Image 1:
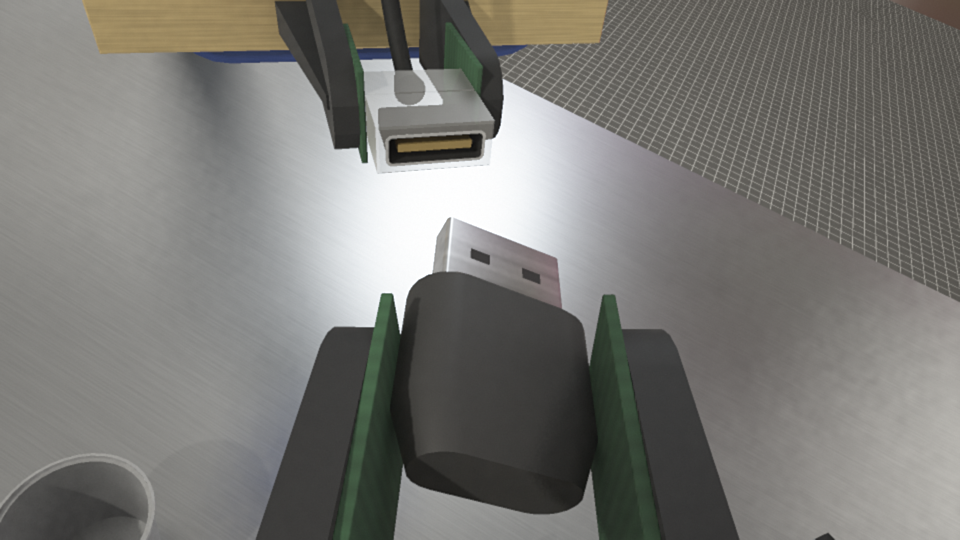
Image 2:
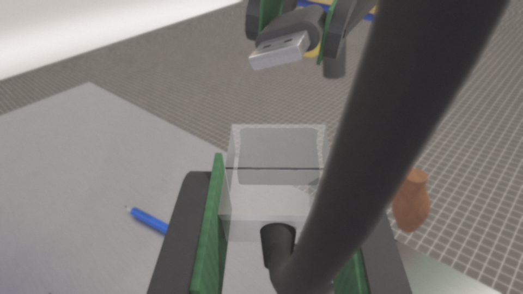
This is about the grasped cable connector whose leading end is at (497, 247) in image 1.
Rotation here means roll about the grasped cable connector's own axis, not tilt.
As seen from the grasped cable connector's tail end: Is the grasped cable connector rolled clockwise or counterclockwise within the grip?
clockwise

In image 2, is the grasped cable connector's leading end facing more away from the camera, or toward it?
toward

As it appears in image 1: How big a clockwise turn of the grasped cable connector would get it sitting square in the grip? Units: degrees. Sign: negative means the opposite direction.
-28
